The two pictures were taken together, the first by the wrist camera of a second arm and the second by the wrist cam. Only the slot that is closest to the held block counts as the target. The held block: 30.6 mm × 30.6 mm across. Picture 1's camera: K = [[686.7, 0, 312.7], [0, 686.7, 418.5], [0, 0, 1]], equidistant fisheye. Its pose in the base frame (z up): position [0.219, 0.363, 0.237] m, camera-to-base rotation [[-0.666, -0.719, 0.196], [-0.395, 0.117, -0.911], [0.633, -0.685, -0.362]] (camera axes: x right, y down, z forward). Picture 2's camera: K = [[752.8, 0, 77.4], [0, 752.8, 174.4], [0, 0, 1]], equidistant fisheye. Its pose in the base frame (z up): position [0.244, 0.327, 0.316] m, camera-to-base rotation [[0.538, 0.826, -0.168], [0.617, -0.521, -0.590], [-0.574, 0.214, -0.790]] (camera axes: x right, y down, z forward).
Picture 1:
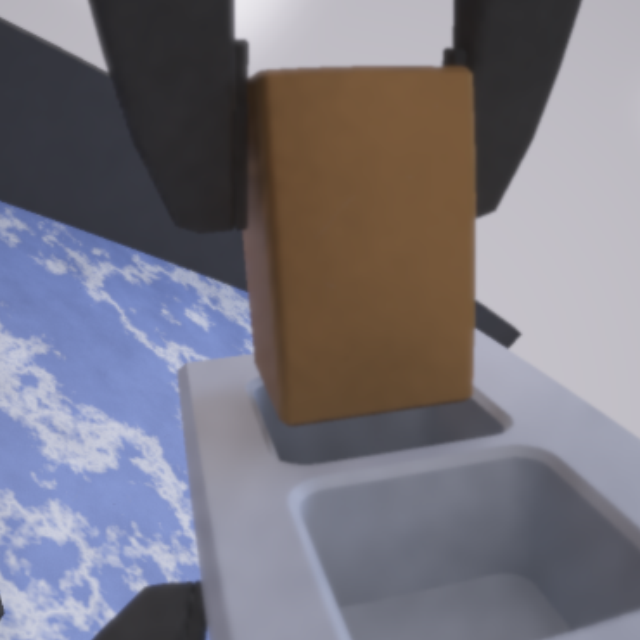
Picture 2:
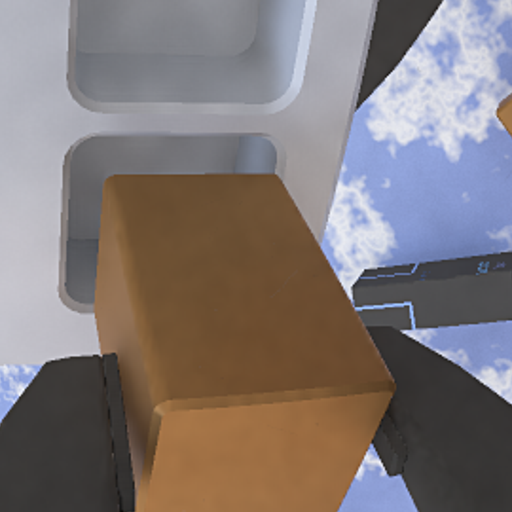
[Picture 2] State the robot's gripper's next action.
It's lined up and straight, so guide it straight in.
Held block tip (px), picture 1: x=355, y=381
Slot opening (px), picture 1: x=369, y=400
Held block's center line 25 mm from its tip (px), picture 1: x=349, y=233
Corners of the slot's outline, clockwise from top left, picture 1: x=249, y=379, x=430, y=355, x=515, y=428, x=283, y=465
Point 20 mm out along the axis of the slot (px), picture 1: x=366, y=285
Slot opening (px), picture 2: x=169, y=229
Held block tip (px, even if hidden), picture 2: x=183, y=246
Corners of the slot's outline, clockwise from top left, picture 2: x=72, y=139, x=284, y=139, x=248, y=302, x=64, y=309
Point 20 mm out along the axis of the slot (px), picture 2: x=193, y=302
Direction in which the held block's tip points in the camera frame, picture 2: [-0.09, -0.51, 0.85]
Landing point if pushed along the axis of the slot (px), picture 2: x=180, y=234
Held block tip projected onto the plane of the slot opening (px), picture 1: x=356, y=399
